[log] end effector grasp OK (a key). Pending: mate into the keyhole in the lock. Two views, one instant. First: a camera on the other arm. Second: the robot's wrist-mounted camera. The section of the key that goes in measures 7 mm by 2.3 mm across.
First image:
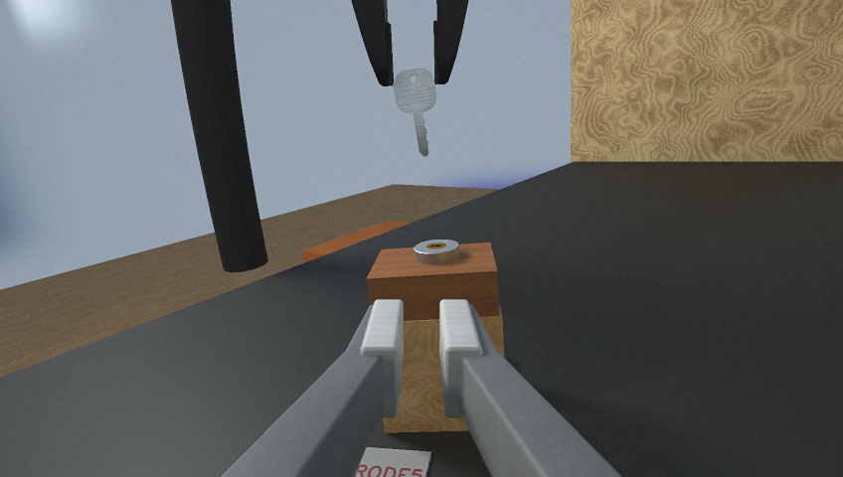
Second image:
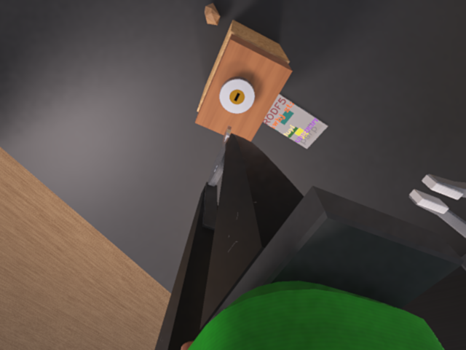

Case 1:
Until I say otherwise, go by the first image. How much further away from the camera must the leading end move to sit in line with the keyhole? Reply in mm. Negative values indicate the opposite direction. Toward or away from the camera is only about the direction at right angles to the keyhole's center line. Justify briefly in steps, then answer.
The first image: leading end at (426,156), keyhole at (436,245)
The second image: leading end at (229,127), keyhole at (237,97)
Let g be the gap along the axis, d the offset away from the first image's camera, and s the offset to the right in the first image
s ≈ -1.4 mm
In the first image it looks 55.7 mm out along the axis: 0.95 g + 0.3 d = 55.7
In the second image it looks -4.7 mm across the axis (right is positive): -0.94 d + 0.34 s = -4.7
Solving: g = 57.2 mm, d = 4.5 mm
So: -4.5

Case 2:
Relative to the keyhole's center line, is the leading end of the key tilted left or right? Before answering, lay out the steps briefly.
Leading end at (426,156)
50 mm back along its center line: (411,71)
If it were straight, that would be at (418,70)
The difference has a component of 6.7 px left
At about 1.7 px/mm, that's 6.7 / 1.7 = 3.9 mm
Its rear end leans asin(3.9 / 50) = 4° that way, so its leading end points right
So: Right

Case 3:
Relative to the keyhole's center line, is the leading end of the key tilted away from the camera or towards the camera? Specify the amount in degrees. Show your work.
If it were straight, the key would be seen about 84° from end-on
It's seen about 88° from end-on
Its rear end leans 88 - 84 = 4° away from the camera, so its leading end points towards the camera
So: 4° towards

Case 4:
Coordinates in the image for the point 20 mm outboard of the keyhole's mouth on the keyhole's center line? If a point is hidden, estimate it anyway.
(433,215)

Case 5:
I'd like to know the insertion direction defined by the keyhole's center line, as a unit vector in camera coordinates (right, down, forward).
[0.09, 0.95, 0.28]

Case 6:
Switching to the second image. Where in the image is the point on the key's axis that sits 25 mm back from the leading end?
(224,147)

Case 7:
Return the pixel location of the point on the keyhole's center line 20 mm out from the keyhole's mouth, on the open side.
(236,106)

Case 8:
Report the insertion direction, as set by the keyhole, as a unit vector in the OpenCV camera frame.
[0.05, -0.58, 0.82]

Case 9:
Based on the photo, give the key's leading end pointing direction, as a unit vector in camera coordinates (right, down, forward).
[0.13, -0.61, 0.78]

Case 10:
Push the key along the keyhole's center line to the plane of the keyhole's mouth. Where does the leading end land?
(231,96)

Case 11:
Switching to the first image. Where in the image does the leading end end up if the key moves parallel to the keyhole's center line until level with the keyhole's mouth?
(433,244)
